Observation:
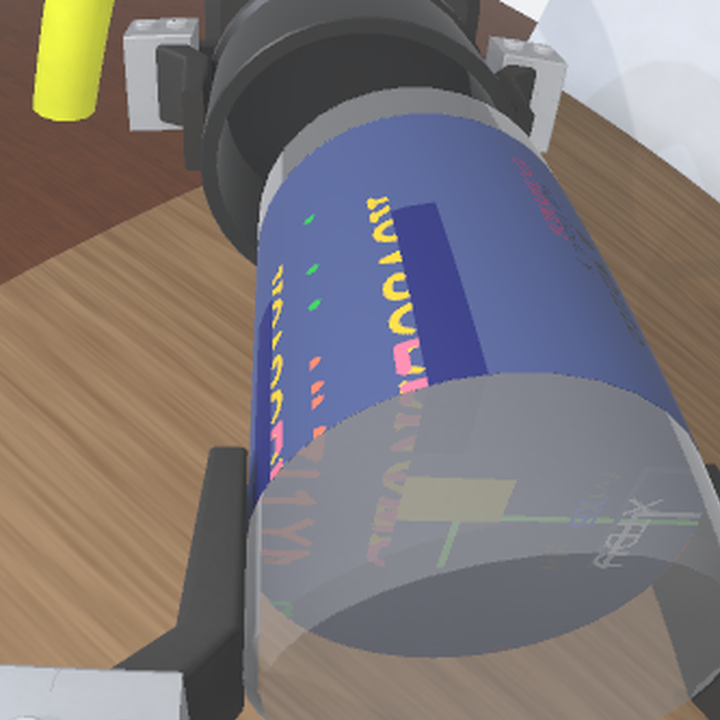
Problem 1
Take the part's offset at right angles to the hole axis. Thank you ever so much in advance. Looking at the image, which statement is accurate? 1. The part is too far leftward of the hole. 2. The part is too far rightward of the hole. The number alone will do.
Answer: 2
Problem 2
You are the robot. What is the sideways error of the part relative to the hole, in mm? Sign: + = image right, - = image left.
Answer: +6.1 mm
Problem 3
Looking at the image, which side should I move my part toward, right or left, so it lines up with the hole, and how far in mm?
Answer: Left, 6.1 mm
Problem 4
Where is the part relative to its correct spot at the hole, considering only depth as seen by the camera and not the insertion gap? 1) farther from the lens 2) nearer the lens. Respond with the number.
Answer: 1
